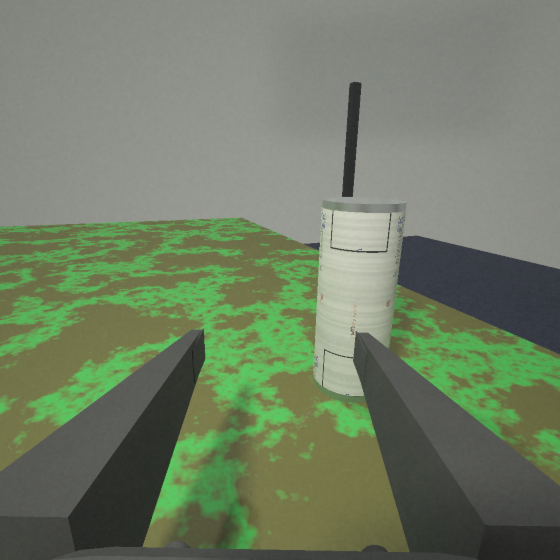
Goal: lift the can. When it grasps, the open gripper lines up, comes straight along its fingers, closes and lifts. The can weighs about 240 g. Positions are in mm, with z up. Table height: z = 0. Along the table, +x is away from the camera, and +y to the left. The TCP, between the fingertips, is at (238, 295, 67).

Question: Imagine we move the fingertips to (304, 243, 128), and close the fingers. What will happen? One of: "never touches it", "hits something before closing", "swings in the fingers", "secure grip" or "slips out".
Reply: secure grip

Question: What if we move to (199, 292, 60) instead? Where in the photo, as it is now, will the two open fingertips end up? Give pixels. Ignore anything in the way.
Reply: (194, 404) and (379, 407)

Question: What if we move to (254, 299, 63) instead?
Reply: (203, 336) and (339, 339)
